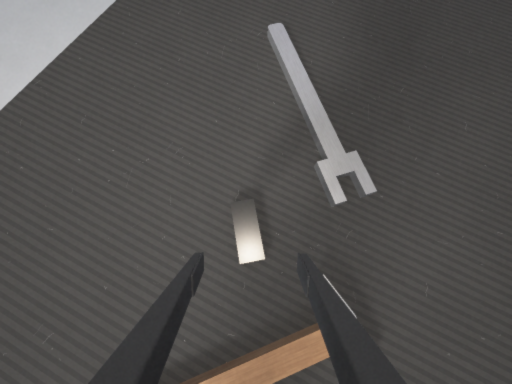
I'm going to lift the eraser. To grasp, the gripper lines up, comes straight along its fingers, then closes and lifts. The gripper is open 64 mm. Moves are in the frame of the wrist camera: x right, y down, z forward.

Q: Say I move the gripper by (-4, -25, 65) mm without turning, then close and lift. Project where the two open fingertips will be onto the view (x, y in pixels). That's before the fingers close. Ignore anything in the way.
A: (215, 215) and (280, 215)

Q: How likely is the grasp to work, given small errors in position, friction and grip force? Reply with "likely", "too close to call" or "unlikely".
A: too close to call

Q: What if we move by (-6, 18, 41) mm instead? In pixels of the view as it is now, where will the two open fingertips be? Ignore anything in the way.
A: (208, 266) and (281, 267)

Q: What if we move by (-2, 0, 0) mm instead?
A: (201, 260) and (294, 261)
